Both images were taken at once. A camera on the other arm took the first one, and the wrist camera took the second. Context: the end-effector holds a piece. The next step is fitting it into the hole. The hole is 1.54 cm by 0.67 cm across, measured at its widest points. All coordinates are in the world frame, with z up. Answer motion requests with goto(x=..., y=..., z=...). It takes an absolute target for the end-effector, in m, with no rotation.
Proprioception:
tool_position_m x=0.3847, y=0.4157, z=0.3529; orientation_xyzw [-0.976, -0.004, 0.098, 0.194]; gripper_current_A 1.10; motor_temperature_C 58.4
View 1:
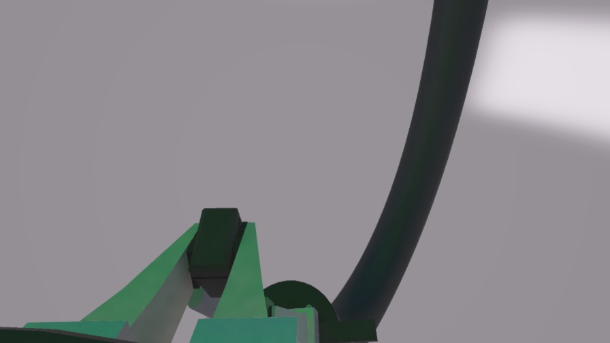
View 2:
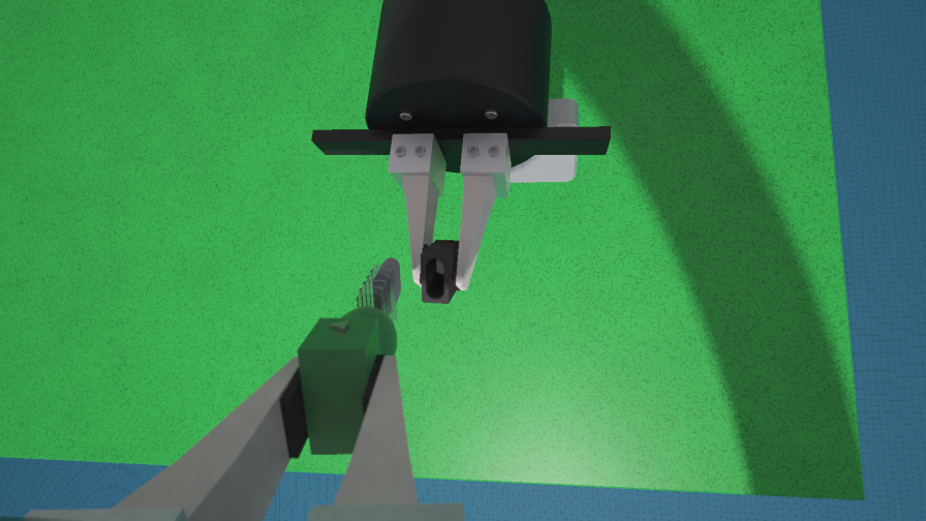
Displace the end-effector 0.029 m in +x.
goto(x=0.4137, y=0.4157, z=0.3529)
